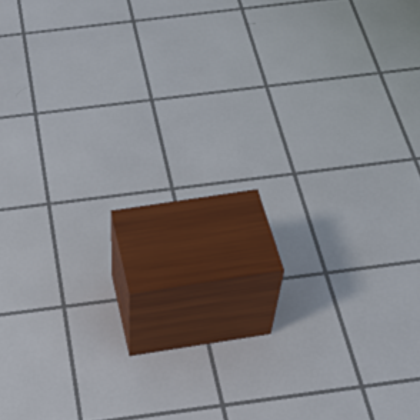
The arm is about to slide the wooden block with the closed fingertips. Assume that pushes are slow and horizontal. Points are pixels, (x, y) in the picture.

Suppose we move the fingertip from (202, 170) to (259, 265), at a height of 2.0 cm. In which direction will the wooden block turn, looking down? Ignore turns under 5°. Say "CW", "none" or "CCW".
CW
